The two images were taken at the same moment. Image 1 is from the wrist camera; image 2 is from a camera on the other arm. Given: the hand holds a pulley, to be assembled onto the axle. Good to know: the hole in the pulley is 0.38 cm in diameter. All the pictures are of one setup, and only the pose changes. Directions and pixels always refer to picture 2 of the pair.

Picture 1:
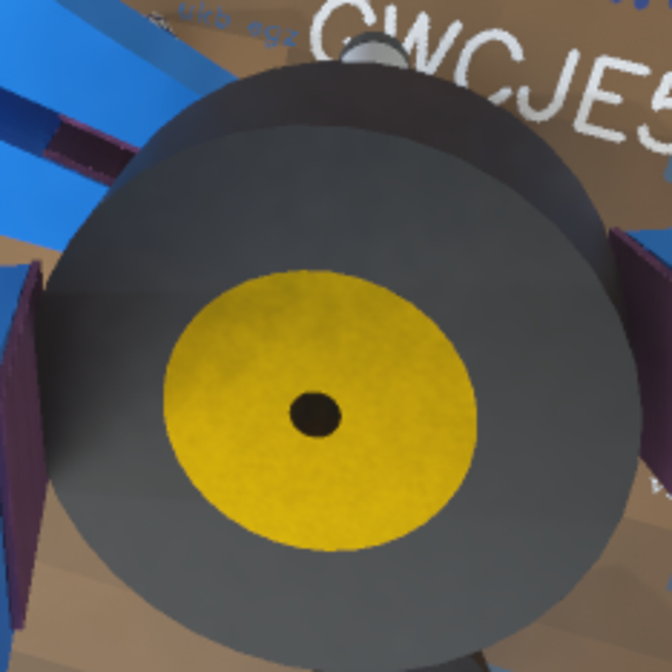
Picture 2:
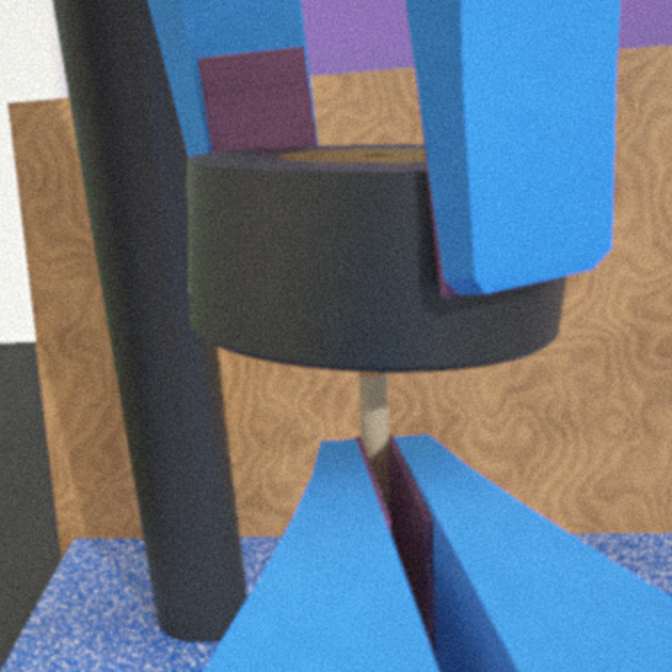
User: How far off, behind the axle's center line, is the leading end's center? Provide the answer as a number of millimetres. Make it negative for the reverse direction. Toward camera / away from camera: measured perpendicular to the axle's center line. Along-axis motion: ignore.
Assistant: -1.6
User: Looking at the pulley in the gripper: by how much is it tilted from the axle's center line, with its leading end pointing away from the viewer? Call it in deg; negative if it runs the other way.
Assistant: 1
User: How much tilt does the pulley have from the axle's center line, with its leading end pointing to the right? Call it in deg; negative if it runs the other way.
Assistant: -5
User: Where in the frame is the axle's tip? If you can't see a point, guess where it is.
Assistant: [372, 373]

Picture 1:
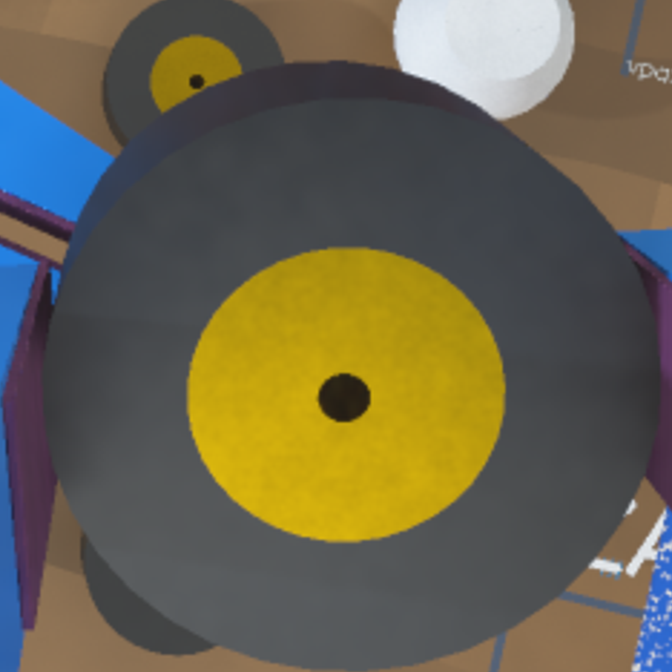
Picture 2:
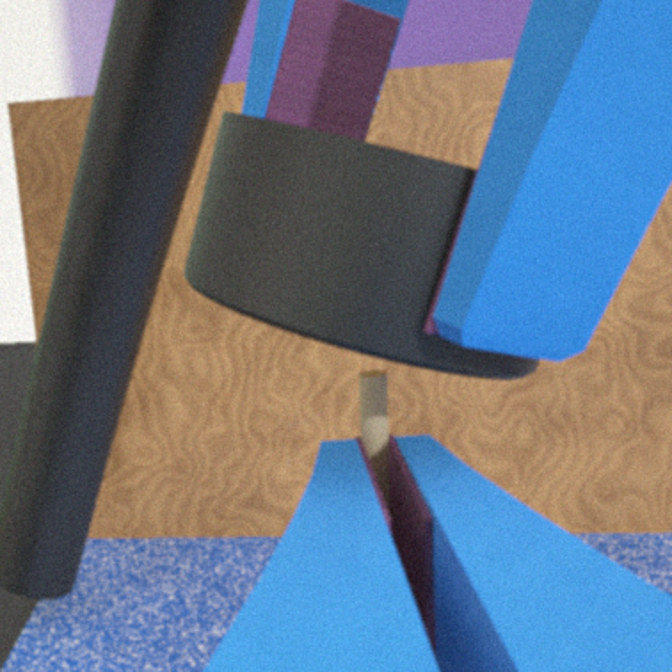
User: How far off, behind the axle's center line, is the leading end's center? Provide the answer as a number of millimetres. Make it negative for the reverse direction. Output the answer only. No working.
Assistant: -1.4
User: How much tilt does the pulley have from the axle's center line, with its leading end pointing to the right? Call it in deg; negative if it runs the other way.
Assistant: -19
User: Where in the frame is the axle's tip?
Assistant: [372, 373]

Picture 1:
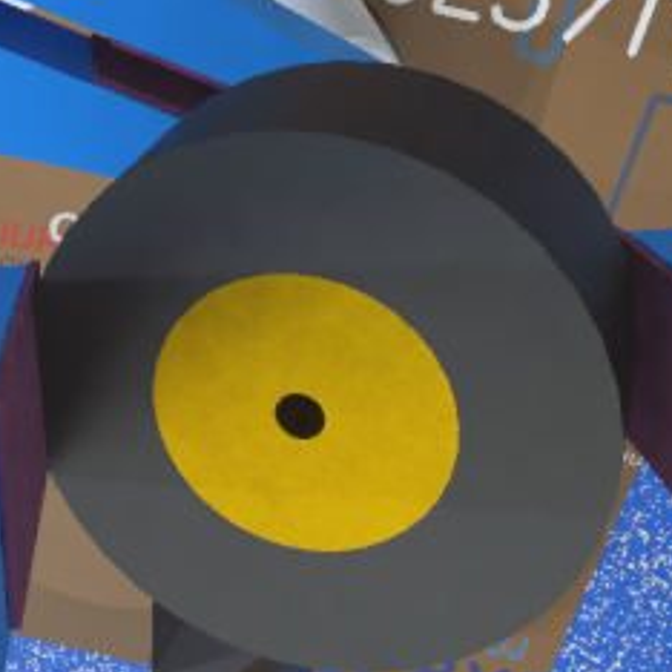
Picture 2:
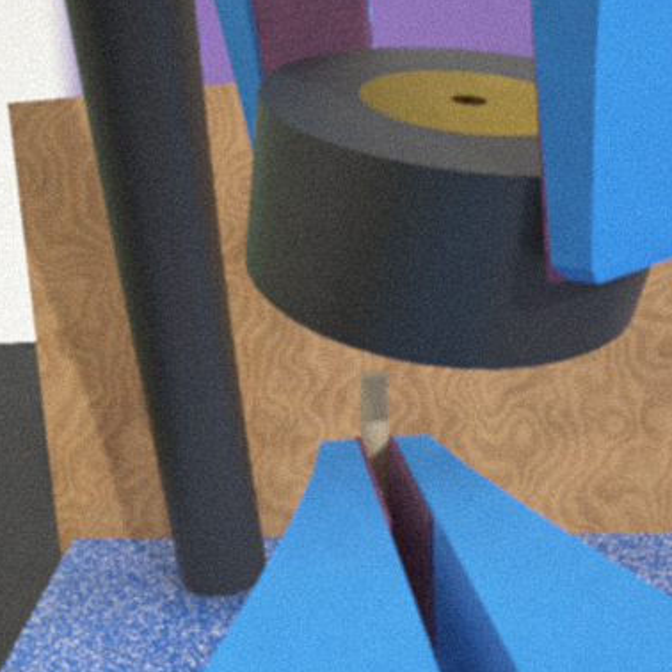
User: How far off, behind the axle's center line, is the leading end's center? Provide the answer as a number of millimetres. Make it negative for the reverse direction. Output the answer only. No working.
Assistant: -4.1
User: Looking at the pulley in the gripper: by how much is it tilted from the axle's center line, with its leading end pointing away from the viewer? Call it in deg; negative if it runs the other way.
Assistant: 16
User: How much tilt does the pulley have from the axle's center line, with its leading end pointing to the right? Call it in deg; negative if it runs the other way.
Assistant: -10
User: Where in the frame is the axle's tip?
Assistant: [372, 373]
